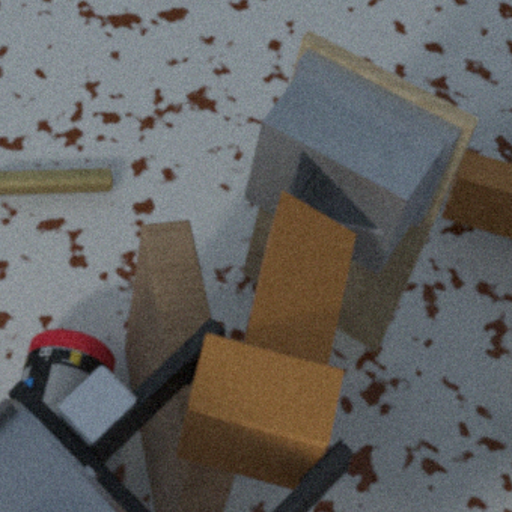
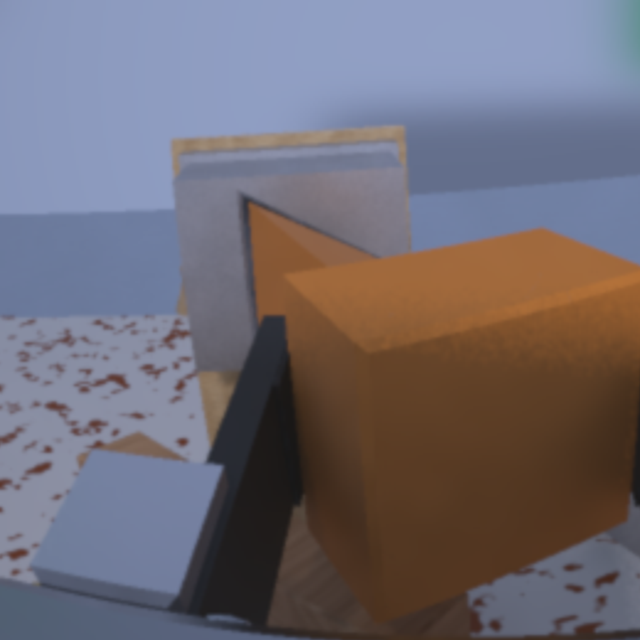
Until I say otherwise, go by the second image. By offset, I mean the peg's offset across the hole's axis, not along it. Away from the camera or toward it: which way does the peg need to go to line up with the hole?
away
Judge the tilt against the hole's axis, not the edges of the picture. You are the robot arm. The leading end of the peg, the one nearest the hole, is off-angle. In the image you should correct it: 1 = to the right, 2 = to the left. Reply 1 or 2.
1
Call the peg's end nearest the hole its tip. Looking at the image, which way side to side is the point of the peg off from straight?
Left
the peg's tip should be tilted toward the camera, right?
no
